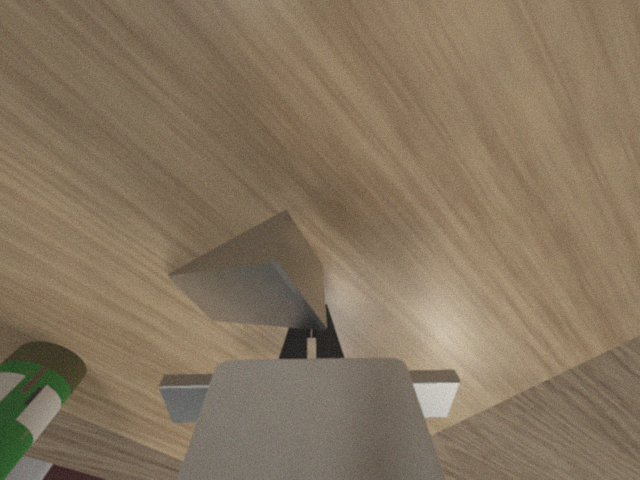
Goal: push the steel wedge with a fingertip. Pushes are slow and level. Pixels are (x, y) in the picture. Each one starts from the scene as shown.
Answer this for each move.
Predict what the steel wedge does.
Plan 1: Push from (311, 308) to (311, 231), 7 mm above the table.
It slides, and turns counterclockwise by about 40° (seen from above).
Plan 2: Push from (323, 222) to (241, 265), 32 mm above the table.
It slides, and turns counterclockwise by about 35° (seen from above).
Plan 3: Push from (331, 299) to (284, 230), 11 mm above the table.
It slides, and turns counterclockwise by about 50° (seen from above).
